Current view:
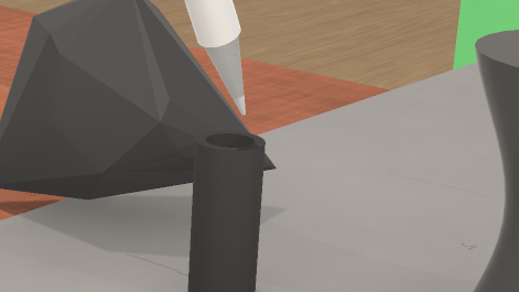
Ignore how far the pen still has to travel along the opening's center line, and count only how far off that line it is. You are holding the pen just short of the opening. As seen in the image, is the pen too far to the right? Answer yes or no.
Yes
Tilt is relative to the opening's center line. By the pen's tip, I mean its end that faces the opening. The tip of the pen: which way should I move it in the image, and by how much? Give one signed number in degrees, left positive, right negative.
17°
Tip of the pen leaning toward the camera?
No
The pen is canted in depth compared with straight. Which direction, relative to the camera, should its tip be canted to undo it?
Toward the camera
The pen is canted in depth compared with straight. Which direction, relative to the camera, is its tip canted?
Away from the camera
